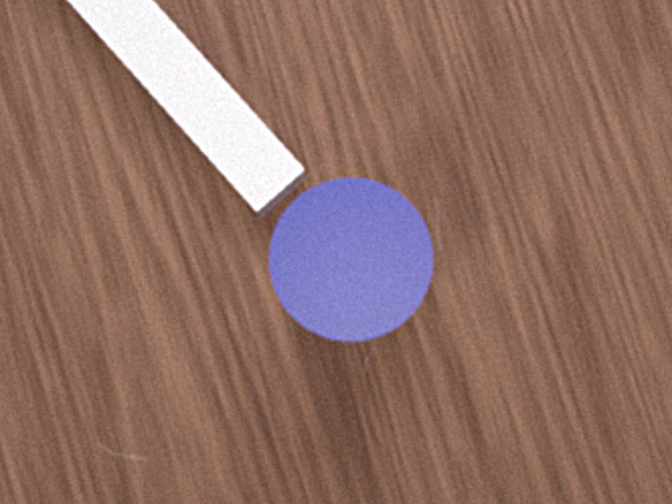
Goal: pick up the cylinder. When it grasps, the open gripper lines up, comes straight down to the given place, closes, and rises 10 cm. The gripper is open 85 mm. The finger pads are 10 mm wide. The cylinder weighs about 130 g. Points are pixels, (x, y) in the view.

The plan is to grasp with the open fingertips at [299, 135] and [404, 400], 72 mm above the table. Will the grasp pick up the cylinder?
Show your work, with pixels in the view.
Way in: clear.
The fingers overlap it by 24 mm from their tips.
Width at the pads: 42 mm
Once gripped, the pads press on it head-on.
Weight: about 130 g
Center of mass: [355, 274], 0 mm horizontally from the middle of where it's gripped
The pads can hold that.
Answer: Yes.
